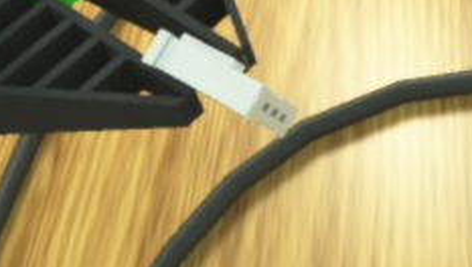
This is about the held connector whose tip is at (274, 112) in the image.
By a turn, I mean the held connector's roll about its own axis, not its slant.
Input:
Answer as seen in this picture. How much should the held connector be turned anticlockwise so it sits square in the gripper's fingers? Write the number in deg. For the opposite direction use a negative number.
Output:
-24
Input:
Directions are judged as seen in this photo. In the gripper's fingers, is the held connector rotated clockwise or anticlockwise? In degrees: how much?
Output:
24 degrees anticlockwise
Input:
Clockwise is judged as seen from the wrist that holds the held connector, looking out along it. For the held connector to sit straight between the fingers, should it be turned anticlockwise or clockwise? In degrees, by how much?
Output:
24 degrees anticlockwise
